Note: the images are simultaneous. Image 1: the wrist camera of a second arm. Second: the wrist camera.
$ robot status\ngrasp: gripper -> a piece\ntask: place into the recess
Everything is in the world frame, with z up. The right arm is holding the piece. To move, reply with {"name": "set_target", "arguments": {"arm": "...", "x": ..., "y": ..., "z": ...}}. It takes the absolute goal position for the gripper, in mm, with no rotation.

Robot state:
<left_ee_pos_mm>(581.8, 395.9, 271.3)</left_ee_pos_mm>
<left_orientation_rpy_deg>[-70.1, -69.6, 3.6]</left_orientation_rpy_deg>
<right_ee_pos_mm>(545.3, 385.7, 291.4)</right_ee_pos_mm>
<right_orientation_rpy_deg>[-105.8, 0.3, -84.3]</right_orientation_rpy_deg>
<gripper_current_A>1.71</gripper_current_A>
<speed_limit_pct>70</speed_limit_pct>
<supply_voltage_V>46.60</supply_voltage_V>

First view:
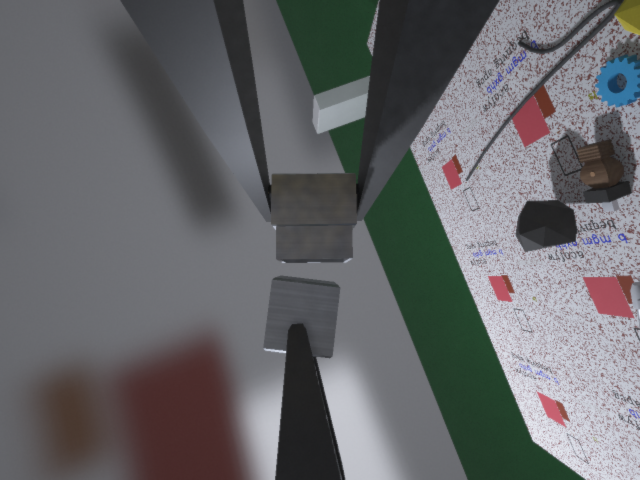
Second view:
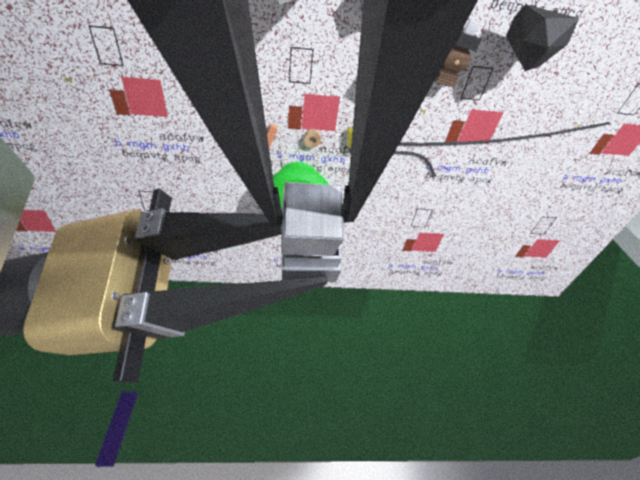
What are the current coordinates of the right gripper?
(545.3, 385.7, 291.4)
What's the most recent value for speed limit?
70%
